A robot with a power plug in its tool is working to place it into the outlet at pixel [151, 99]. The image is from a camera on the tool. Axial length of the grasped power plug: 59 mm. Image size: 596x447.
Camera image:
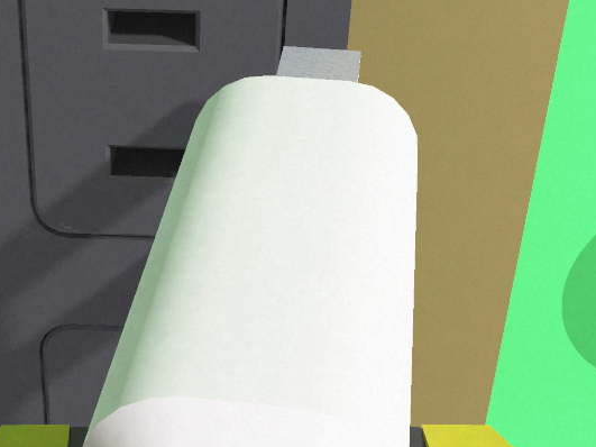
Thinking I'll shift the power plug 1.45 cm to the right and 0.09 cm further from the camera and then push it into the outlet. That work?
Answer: Not yet. That move goes the wrong way. Swing the power plug's rear end 5.6° to the right, pivoting on its leading end. Shift the power plug 1.45 cm to the left and 0.09 cm further from the camera. Then guide it straight in.
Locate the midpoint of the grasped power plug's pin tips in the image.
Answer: (315,128)
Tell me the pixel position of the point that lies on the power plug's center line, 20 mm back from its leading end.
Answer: (295,243)
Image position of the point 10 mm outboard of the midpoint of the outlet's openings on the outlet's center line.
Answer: (142,149)
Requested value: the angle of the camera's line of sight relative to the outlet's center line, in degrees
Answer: 24.1
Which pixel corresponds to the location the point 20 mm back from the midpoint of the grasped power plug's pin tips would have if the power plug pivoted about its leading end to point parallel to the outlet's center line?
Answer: (322,246)
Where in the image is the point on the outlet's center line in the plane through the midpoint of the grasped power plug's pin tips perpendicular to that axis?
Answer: (145,128)
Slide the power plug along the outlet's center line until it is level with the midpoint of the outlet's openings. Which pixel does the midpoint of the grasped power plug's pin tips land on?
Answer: (314,99)
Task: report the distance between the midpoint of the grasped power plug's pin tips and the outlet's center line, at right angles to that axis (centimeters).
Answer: 1.45
